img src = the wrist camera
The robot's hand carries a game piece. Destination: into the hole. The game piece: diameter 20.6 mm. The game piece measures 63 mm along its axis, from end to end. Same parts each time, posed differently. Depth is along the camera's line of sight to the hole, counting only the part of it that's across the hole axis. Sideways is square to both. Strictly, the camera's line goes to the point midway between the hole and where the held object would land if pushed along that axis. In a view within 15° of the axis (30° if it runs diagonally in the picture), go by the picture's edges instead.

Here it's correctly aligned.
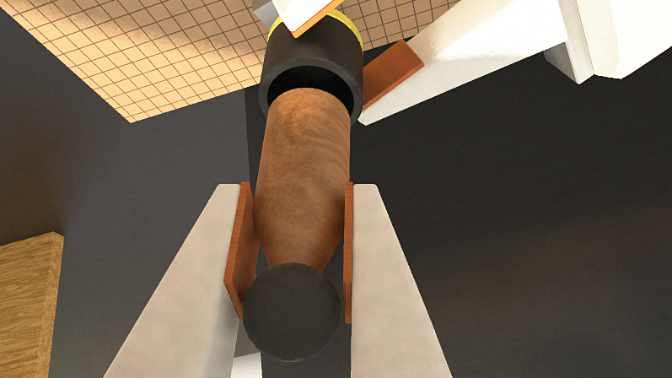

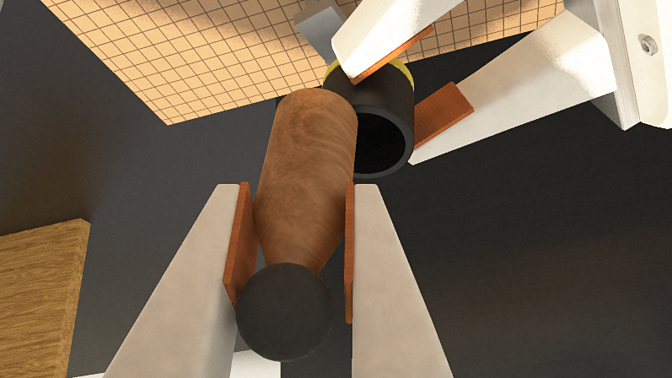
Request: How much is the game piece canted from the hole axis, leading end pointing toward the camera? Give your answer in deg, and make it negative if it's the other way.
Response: 0

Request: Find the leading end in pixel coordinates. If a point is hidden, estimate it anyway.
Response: [317, 120]

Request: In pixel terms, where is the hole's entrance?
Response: [363, 145]

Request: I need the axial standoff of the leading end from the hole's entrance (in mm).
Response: 2

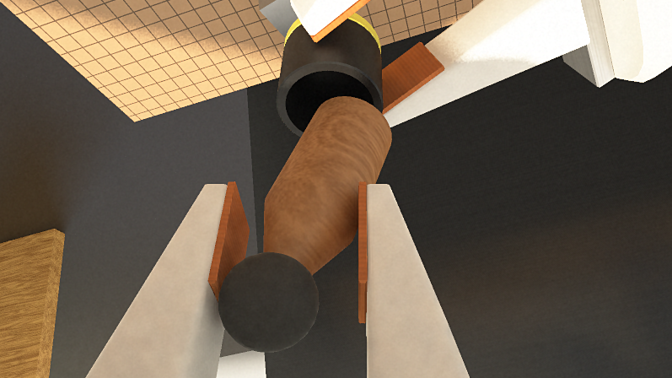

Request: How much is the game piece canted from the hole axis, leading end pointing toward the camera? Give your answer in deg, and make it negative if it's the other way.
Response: -4

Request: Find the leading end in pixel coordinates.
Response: [352, 130]

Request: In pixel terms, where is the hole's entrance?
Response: [329, 108]

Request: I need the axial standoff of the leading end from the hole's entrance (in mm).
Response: 5

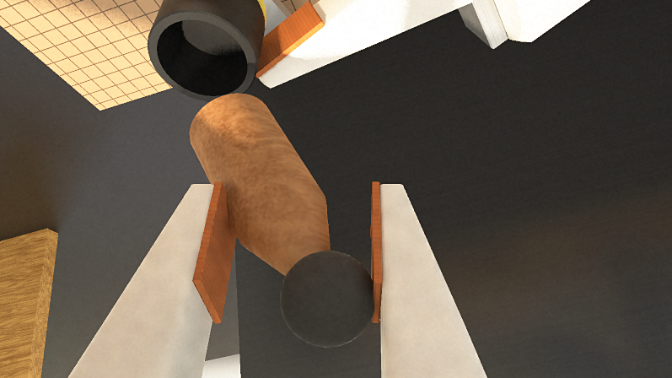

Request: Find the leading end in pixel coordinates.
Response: [230, 128]

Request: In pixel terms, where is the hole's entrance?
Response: [202, 60]

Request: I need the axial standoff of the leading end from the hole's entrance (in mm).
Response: 17

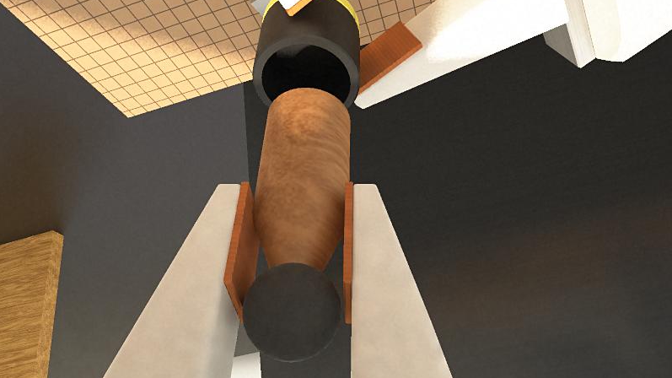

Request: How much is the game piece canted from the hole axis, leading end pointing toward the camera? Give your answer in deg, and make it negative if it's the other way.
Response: 0

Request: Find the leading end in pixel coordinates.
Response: [309, 120]

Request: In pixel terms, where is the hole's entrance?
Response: [306, 83]

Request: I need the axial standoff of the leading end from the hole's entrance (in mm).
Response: 8
